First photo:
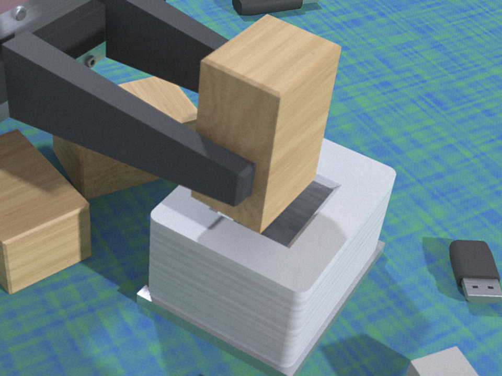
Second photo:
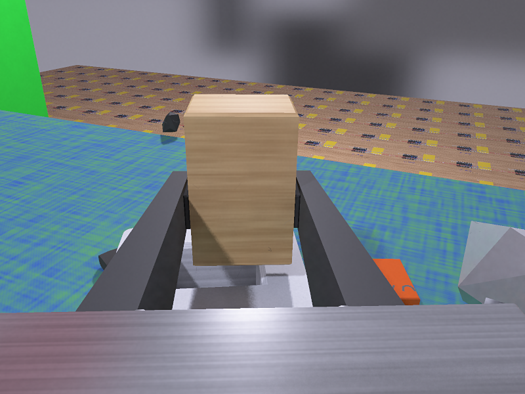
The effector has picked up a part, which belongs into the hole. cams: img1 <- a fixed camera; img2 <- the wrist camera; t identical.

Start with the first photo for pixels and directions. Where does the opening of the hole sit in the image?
[276, 196]
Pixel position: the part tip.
[254, 189]
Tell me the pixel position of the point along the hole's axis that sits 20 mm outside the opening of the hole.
[283, 153]
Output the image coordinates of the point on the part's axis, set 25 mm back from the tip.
[262, 131]
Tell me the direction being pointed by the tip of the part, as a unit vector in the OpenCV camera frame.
[-0.10, 0.74, 0.66]
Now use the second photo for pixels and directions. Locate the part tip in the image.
[242, 246]
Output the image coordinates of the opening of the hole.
[214, 262]
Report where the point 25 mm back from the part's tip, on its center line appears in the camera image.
[242, 187]
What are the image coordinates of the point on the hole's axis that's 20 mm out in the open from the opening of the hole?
[212, 218]
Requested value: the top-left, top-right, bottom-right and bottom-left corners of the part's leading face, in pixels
[201, 230], [282, 229], [288, 264], [196, 266]
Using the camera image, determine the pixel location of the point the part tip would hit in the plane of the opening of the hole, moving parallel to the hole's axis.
[242, 266]
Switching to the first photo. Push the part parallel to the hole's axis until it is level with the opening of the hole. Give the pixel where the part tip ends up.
[251, 209]
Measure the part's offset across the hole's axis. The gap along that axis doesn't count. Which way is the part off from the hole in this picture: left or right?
left
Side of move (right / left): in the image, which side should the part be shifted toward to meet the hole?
Right
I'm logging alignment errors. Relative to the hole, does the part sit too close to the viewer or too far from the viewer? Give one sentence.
It sits too close to the viewer.
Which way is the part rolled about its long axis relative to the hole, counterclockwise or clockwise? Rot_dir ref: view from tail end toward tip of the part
Clockwise
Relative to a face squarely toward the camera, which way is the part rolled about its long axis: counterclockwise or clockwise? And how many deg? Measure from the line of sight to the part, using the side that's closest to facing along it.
28° clockwise
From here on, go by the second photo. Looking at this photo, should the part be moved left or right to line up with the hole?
It should be moved left.
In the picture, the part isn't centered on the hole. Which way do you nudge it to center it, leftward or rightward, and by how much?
Leftward, 11.2 mm
